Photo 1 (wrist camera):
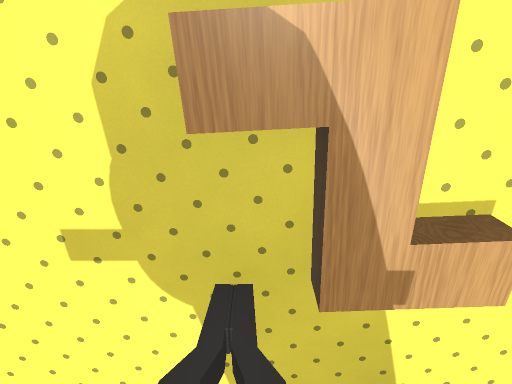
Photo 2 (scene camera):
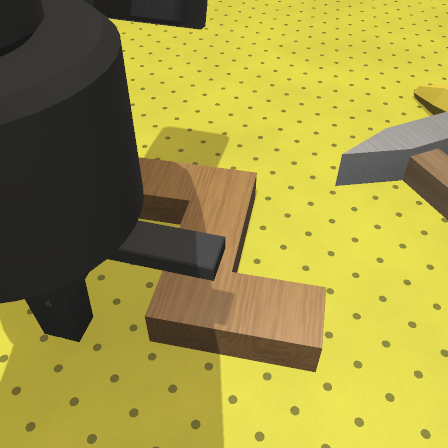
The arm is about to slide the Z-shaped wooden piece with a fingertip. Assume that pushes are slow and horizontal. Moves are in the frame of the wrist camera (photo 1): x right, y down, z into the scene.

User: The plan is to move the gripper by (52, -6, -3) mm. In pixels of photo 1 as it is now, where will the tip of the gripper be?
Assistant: (360, 283)

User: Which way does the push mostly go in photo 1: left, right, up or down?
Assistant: right

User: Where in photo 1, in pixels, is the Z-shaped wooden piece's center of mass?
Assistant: (362, 180)

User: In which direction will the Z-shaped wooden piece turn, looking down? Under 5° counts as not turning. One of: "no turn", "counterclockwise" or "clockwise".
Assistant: counterclockwise

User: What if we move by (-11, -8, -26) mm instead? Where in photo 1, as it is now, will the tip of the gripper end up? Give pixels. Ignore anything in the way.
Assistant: (195, 299)
